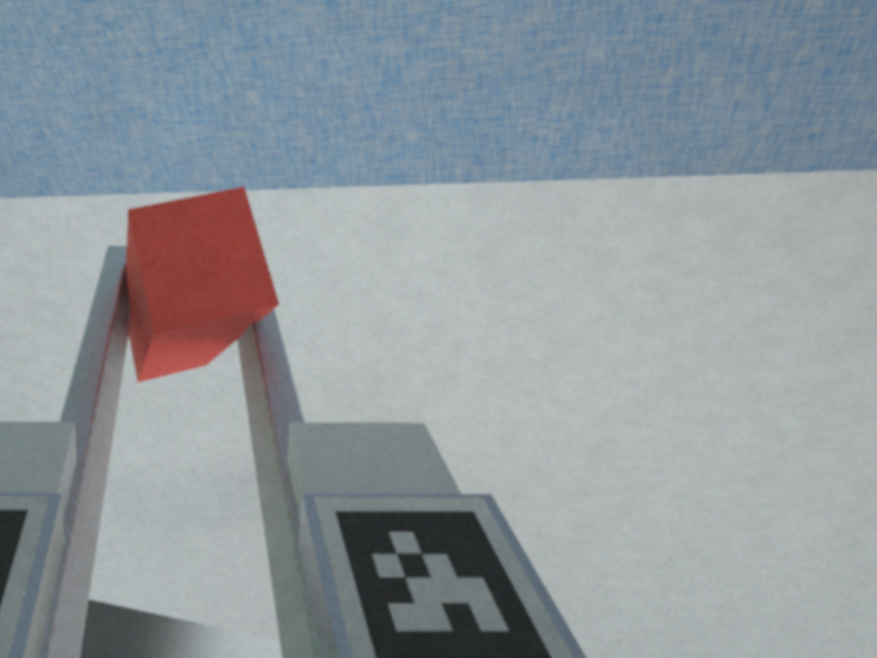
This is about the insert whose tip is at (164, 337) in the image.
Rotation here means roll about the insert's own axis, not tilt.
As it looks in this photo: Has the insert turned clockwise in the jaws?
No
